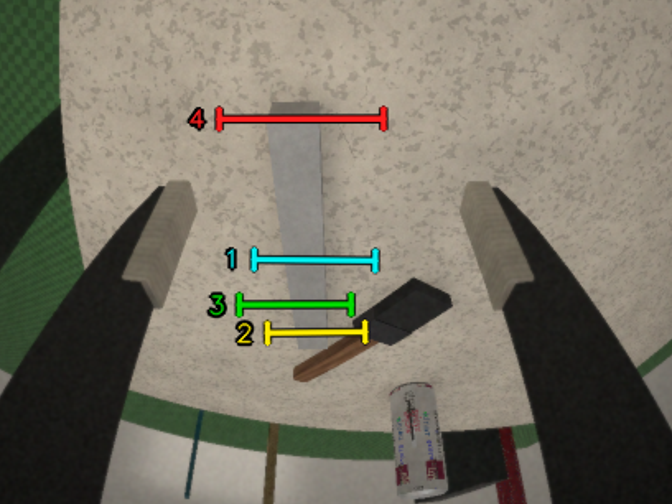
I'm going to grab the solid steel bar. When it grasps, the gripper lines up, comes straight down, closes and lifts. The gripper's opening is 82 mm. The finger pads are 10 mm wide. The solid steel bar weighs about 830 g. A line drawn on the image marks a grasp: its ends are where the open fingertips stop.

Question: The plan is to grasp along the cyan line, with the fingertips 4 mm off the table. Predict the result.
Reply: It's held firmly, and lifts cleanly.
